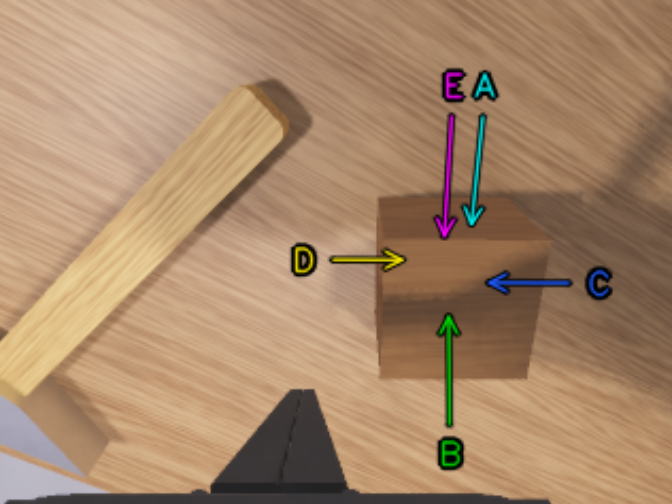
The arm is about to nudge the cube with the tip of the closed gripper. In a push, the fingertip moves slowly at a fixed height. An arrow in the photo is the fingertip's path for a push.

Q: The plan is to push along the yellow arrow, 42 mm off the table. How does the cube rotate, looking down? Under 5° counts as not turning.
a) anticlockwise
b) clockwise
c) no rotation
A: b
